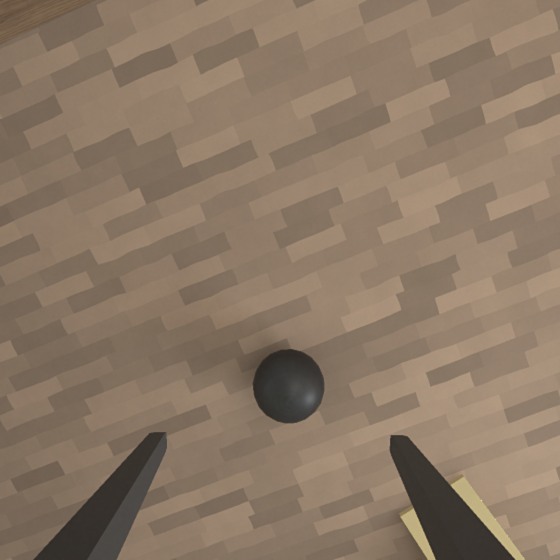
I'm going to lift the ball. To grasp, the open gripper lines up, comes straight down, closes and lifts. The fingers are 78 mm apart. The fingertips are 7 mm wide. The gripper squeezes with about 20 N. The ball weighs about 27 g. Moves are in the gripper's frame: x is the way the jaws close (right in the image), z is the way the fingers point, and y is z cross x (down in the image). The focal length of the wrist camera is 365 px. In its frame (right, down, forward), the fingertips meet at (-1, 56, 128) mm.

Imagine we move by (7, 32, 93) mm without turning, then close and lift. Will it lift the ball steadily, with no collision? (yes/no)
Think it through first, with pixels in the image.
Open fingertips: (226, 399) and (353, 400)
Their height above the table: 27 mm
Way in: clear.
The fingers overlap it by 17 mm from their tips.
Width at the pads: 41 mm
Once gripped, the pads press on it about 15° from head-on.
Weight: about 27 g
Center of mass: (288, 385), 7 mm horizontally from the middle of where it's gripped
The pads can hold that.
Answer: yes

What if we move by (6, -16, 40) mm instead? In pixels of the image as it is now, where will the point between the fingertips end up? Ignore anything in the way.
(291, 356)

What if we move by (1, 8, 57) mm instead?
(280, 388)
